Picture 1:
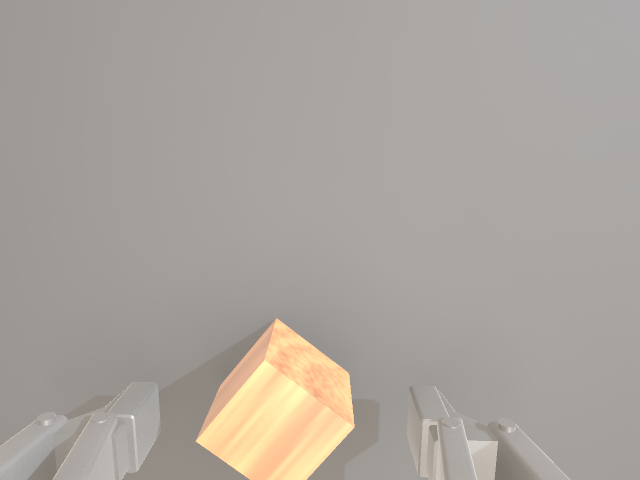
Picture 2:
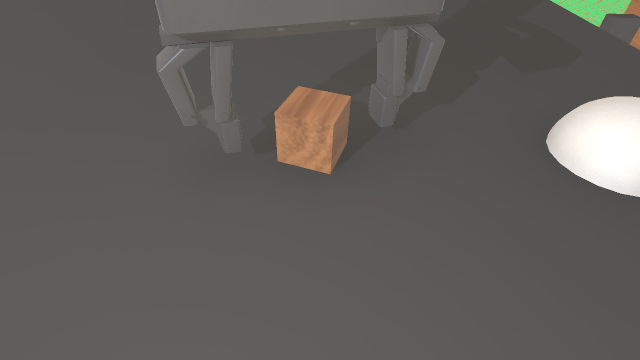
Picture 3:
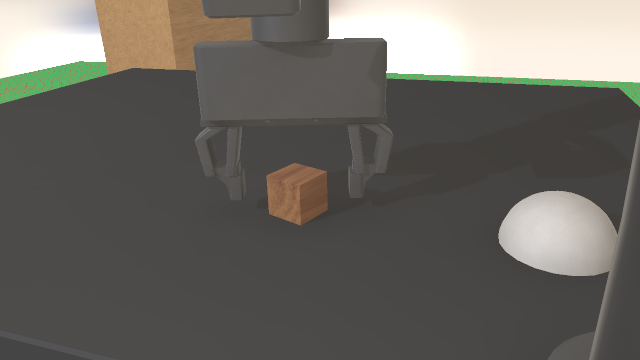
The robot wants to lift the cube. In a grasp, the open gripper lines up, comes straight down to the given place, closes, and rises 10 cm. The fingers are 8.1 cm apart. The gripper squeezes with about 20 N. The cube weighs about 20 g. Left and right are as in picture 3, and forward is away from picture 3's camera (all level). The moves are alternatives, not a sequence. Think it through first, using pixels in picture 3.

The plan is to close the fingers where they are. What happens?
Open fingertips: (244, 195) and (349, 193)
Their height above the table: 1.3 cm
Way in: clear.
The fingers overlap it by 1.9 cm from their tips.
Width at the pads: 4.4 cm
Once gripped, the pads press on it head-on.
Weight: about 20 g
Center of mass: (297, 193), 0.4 cm horizontally from the middle of where it's gripped
The pads can hold that.
Answer: It's held firmly, and lifts cleanly.

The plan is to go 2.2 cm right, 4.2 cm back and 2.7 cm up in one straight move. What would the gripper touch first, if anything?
Path of the gripper's tip: (297, 194) to (326, 184)
Height above the table: 1.3 cm to 4.0 cm
Nothing is in the way.
Answer: Nothing

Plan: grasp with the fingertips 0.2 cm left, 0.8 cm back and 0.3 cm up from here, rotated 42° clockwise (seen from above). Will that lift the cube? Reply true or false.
Open fingertips: (258, 182) and (335, 210)
Their height above the table: 1.6 cm
Way in: clear.
The fingers overlap it by 1.6 cm from their tips.
Width at the pads: 3.2 cm
Once gripped, the pads press on it head-on.
Weight: about 20 g
Center of mass: (297, 193), 0.5 cm horizontally from the middle of where it's gripped
The pads can hold that.
Answer: true
